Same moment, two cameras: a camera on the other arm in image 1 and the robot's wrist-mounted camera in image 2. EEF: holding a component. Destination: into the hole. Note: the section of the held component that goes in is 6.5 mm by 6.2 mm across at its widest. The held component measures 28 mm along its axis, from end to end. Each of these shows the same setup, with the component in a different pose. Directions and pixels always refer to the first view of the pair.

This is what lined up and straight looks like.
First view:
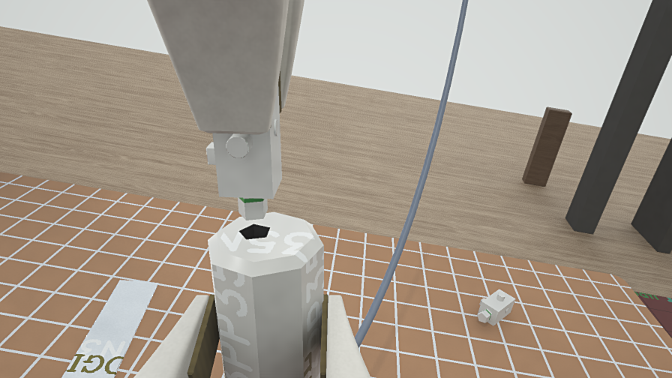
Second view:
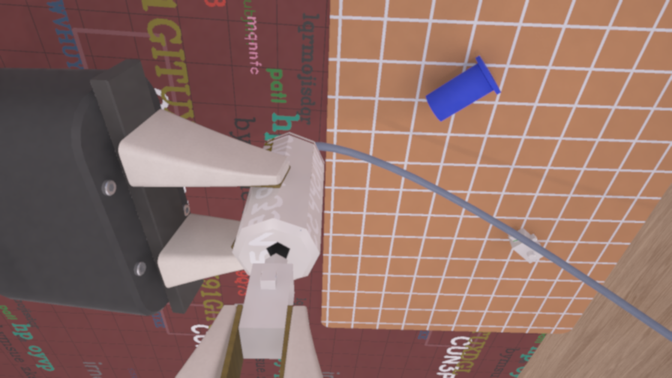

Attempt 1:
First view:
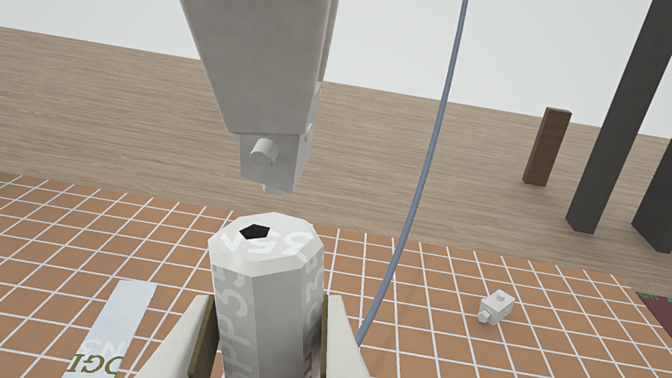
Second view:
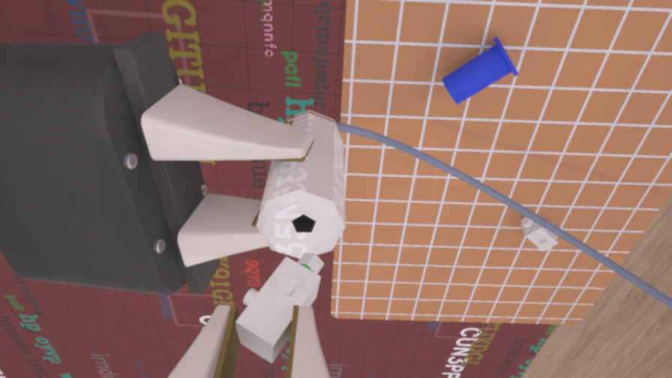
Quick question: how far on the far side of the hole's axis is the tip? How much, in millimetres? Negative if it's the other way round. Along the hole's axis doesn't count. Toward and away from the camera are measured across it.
2.3

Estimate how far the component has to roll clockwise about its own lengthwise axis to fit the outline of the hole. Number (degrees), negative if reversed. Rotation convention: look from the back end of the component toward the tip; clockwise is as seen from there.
-11

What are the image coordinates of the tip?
[274, 184]

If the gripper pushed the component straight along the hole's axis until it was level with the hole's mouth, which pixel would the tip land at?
[276, 225]

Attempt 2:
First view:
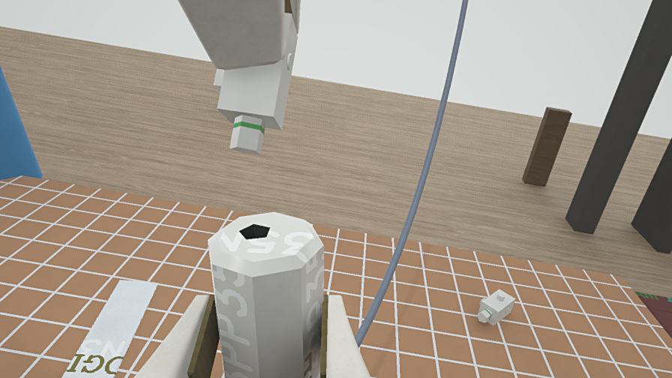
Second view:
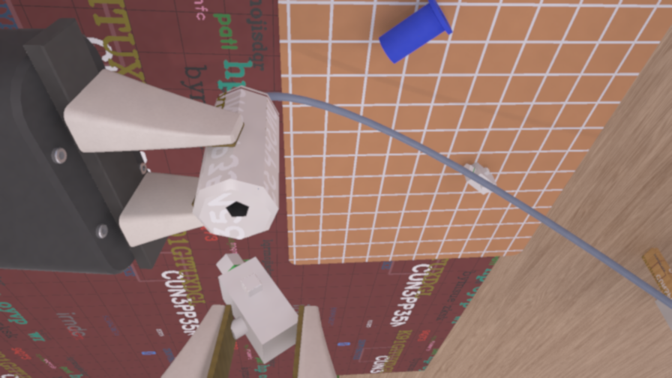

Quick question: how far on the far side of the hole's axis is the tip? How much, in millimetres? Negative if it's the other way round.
-1.3

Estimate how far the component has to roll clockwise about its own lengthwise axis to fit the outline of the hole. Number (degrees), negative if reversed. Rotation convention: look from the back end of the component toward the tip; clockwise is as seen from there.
-1

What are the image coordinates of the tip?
[245, 150]

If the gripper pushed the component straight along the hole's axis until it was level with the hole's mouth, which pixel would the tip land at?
[251, 235]

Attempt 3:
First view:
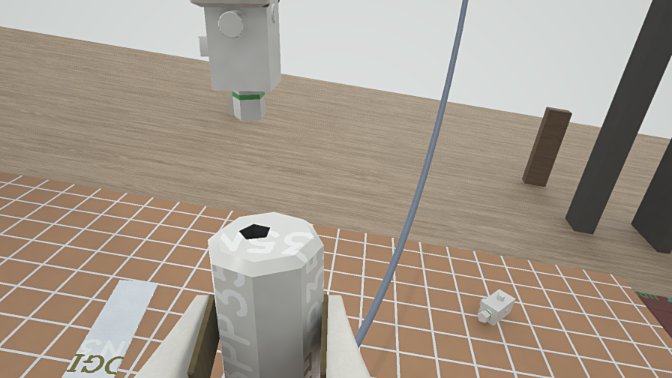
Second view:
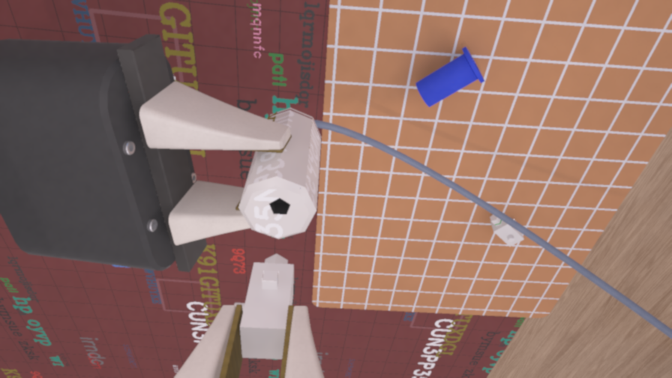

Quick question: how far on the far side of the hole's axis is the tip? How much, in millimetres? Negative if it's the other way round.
1.7

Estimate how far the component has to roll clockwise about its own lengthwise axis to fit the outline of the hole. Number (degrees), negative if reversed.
-1

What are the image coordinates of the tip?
[250, 117]

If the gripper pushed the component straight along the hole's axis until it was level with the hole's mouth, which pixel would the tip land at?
[257, 227]

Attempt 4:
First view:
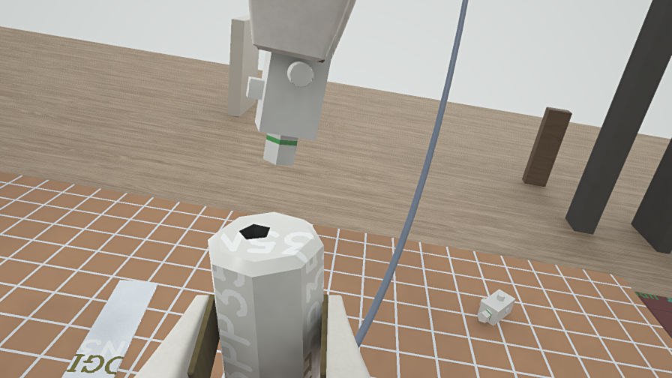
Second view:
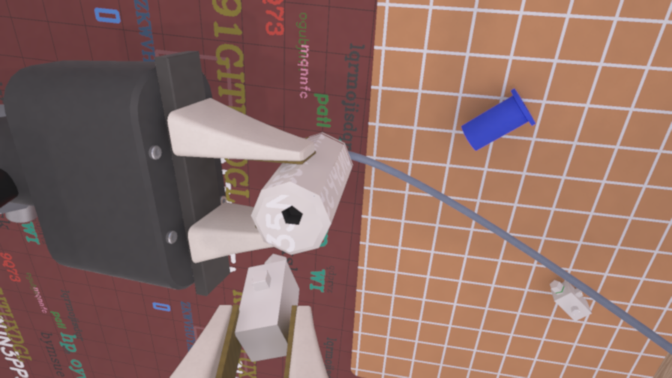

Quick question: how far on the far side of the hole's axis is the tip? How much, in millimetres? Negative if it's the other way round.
-1.5

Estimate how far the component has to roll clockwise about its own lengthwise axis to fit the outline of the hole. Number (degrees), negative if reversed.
16

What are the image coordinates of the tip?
[278, 161]

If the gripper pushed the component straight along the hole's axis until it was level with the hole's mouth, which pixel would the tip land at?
[281, 233]

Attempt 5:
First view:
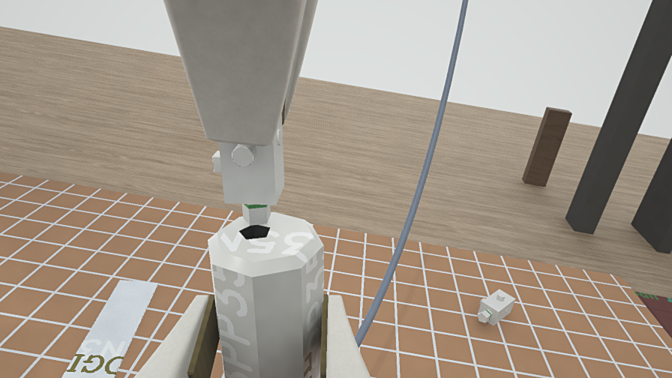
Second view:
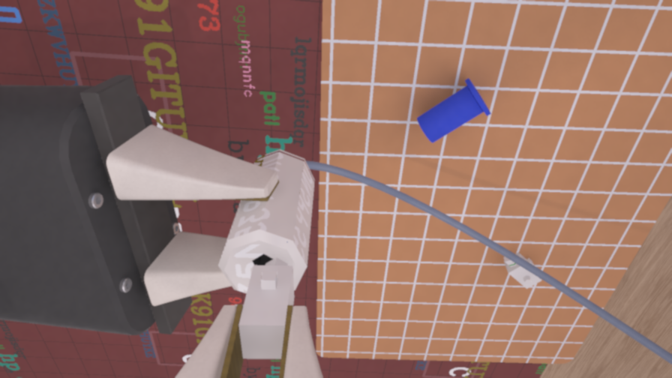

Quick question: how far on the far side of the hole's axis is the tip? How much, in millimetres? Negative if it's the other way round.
3.7

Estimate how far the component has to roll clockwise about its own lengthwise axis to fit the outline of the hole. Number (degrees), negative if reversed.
0

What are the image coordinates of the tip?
[257, 219]

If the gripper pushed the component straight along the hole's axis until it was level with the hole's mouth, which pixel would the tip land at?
[257, 223]
